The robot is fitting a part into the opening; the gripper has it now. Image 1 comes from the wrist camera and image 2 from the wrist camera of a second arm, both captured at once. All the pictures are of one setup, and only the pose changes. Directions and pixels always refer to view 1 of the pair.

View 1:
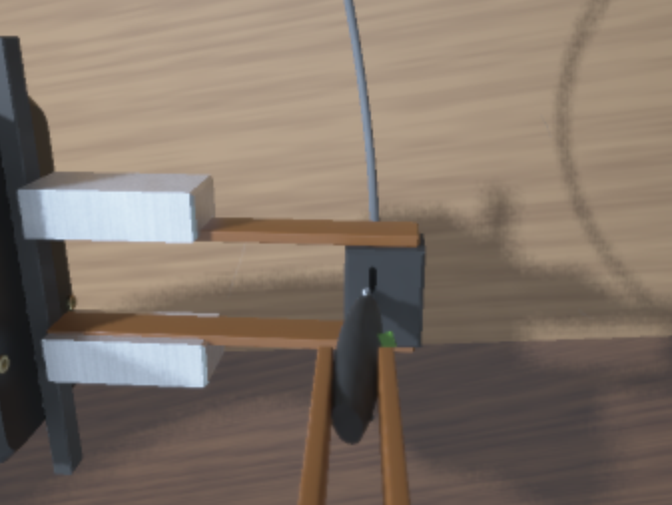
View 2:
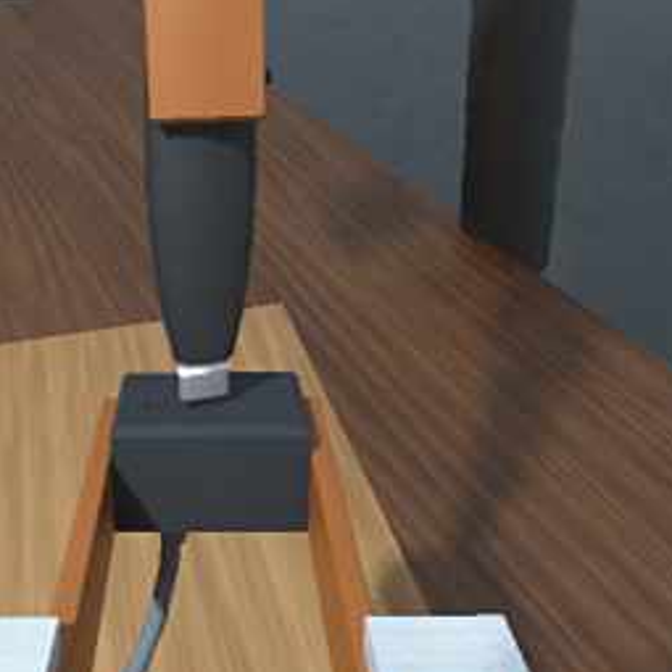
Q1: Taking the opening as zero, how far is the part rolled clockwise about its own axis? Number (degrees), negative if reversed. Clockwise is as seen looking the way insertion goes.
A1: -19

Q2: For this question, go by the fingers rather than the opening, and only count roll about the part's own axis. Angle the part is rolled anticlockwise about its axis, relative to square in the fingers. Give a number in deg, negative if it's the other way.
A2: 20

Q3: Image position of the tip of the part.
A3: (370, 300)

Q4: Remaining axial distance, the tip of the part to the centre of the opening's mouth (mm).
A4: 2 mm

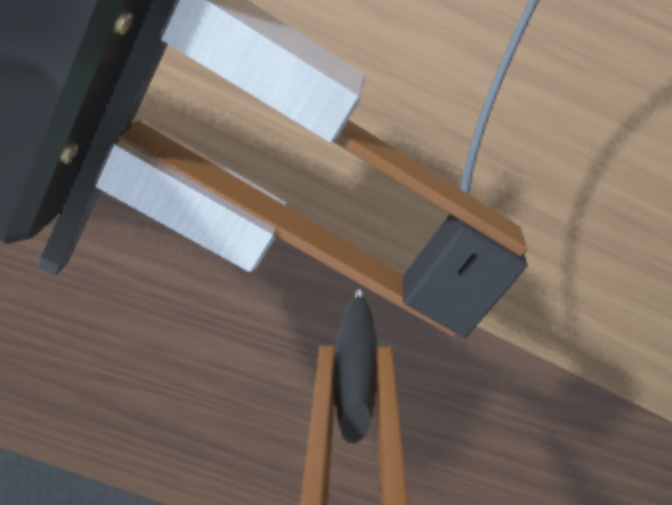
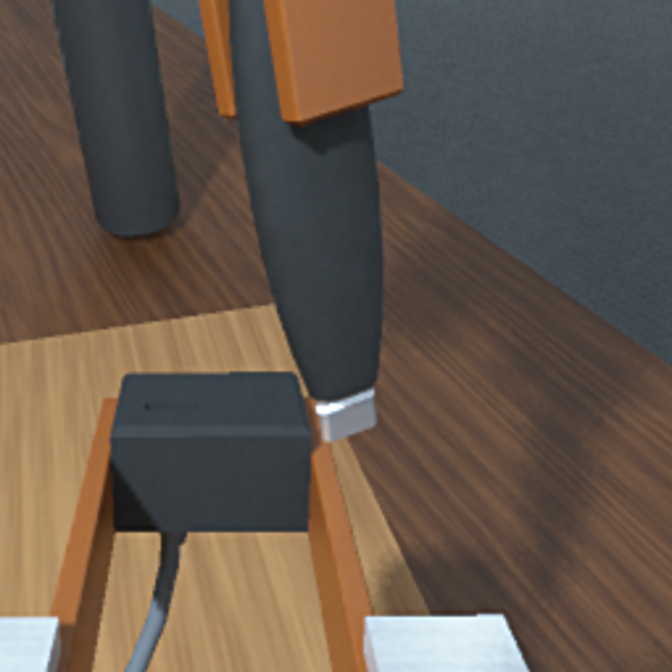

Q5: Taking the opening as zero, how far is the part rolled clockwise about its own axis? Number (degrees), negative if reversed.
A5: -20

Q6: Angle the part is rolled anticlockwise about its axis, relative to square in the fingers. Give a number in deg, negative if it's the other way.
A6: -11

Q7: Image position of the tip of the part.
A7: (356, 302)

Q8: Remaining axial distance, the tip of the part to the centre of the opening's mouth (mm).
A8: 6 mm
